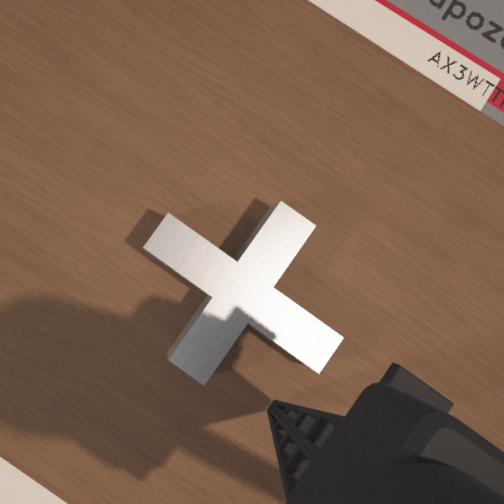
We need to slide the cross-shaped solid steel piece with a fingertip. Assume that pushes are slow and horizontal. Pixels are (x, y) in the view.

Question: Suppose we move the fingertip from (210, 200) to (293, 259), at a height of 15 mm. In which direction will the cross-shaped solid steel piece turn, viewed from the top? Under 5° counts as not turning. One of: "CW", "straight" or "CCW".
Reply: CW

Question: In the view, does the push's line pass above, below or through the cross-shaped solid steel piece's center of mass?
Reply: Above it

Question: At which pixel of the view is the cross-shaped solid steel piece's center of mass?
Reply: (239, 291)
